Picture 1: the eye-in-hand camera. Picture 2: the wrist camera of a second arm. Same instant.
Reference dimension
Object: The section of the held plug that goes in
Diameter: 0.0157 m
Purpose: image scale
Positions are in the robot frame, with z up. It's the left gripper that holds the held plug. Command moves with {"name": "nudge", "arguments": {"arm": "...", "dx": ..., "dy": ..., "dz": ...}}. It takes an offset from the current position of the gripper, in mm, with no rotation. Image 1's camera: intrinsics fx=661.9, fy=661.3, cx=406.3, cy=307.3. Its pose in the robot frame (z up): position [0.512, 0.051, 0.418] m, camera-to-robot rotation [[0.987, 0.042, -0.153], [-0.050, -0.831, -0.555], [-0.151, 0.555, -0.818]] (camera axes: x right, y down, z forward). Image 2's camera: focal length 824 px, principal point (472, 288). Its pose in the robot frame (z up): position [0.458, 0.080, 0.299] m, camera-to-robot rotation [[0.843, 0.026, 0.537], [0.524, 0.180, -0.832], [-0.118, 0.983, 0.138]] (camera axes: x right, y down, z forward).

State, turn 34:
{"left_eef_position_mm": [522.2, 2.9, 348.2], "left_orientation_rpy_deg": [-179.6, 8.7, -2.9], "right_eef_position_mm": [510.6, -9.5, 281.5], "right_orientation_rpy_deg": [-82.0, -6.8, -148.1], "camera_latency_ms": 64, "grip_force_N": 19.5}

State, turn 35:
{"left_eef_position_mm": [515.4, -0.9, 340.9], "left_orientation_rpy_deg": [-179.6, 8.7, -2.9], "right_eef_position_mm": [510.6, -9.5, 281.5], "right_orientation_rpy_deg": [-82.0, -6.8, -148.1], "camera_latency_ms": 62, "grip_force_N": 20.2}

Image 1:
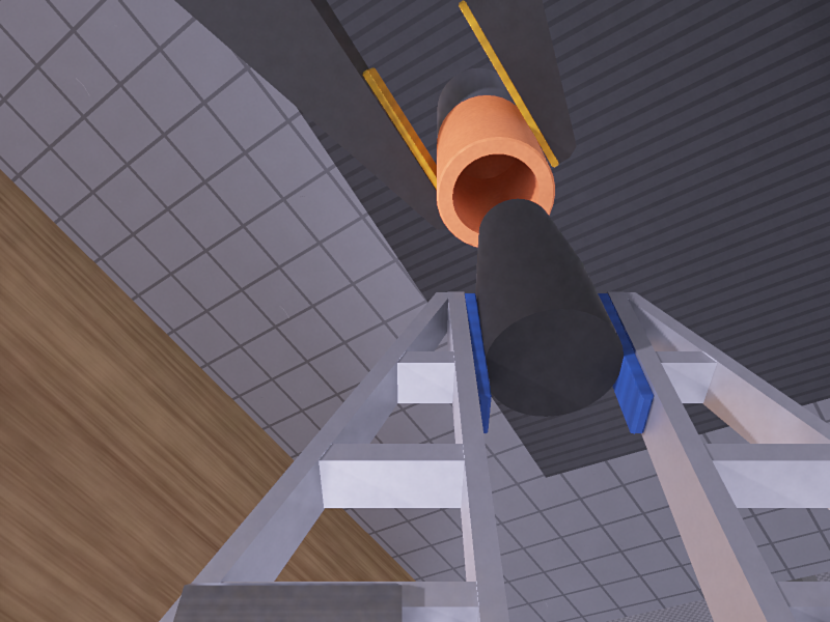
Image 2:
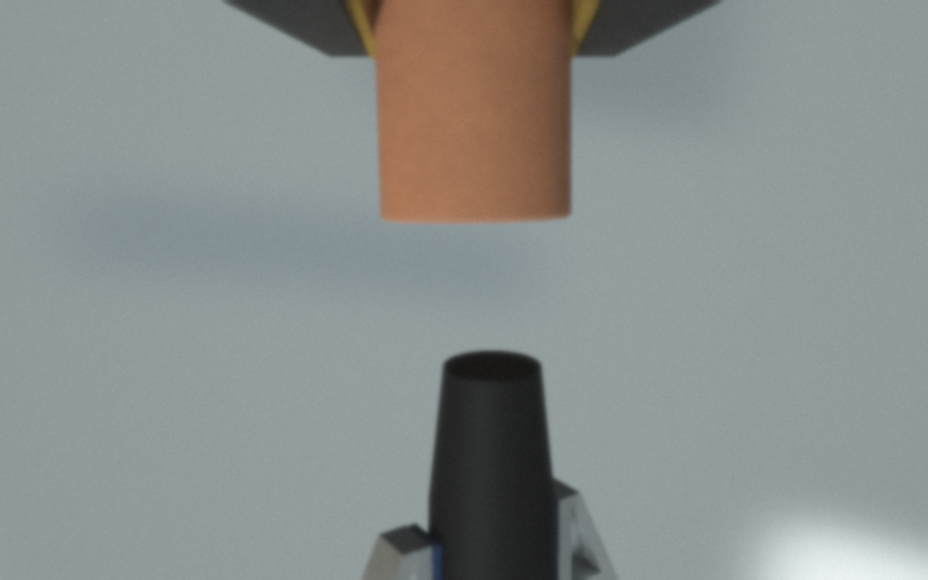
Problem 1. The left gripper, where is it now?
[515.4, -0.9, 340.9]
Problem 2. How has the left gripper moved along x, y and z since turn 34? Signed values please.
[-6.8, -3.8, -7.3]
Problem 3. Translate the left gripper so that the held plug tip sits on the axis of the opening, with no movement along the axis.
{"name": "nudge", "arguments": {"arm": "left", "dx": -1.8, "dy": -0.3, "dz": 0.2}}
